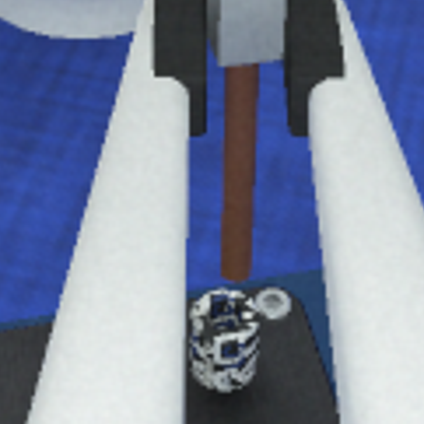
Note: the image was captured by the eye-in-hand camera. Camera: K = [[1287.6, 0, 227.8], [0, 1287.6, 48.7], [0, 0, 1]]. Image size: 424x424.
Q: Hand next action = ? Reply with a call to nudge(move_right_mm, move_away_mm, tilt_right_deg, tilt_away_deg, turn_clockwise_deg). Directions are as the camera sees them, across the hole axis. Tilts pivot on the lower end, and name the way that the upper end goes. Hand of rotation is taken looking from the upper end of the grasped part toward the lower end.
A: nudge(-1.4, 1.6, 0, -8, 0)
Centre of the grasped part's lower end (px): [235, 272]
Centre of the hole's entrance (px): [225, 314]
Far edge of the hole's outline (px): [225, 300]
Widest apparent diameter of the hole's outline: 37 px
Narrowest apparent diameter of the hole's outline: 30 px
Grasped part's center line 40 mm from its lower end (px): [243, 45]
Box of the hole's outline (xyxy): [206, 300, 243, 329]
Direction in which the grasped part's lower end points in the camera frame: [-0.02, 0.84, 0.54]
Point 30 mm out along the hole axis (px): [229, 181]
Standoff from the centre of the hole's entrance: 12 mm
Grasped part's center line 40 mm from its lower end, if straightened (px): [243, 71]
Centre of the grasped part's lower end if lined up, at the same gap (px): [226, 264]
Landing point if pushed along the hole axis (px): [233, 323]
